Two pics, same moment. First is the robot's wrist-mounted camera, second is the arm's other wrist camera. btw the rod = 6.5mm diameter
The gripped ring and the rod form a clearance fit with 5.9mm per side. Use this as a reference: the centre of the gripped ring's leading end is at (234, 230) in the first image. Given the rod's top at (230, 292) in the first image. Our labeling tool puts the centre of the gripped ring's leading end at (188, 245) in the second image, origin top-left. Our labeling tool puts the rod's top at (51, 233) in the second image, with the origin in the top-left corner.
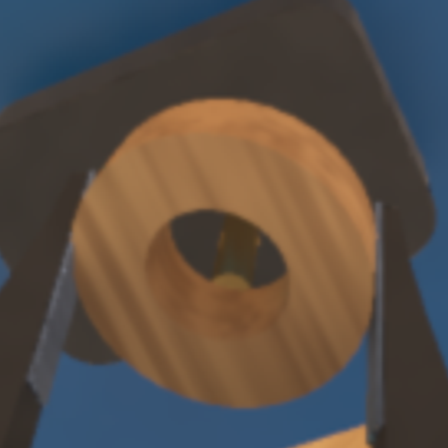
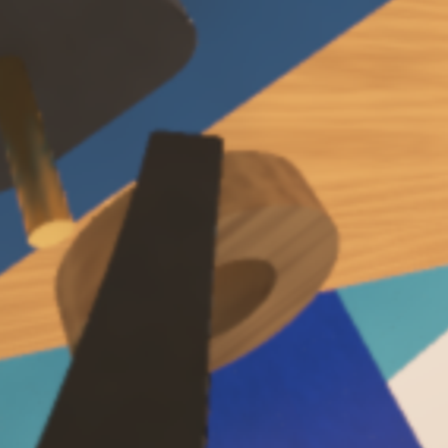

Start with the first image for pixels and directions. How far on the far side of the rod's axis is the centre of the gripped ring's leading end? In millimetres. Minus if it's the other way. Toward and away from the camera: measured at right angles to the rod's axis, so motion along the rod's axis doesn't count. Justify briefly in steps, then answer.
The first image: leading end at (234, 230), rod at (230, 292)
The second image: leading end at (188, 245), rod at (51, 233)
Let g be the gap along the axis, d the offset away from the first image's camera, and s the offset to the right in the first image
s ≈ -1.0 mm
In the first image it looks -7.5 mm out along the axis: 0.64 g + 0.77 d = -7.5
In the second image it looks 8.1 mm out along the axis: 0.88 g - 0.03 d + 0.47 s = 8.1
Solving: g = 9.1 mm, d = -17.3 mm
=> -17.3

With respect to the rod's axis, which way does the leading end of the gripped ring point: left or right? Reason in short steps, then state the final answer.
Leading end at (234, 230)
10 mm back along its center line: (215, 279)
If it were straight, that would be at (224, 280)
The difference has a component of 9.5 px left
At about 8.19 px/mm, that's 9.5 / 8.19 = 1.2 mm
Its tail end leans asin(1.2 / 10) = 7° that way, so its leading end points right
=> Right
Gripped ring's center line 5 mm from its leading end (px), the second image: (202, 275)
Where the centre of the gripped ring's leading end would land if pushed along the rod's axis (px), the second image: (166, 191)
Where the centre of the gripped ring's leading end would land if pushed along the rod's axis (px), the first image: (241, 192)

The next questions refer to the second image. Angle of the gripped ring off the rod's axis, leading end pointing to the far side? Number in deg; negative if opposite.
7

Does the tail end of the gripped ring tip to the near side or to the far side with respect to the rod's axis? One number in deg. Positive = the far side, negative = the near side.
-7
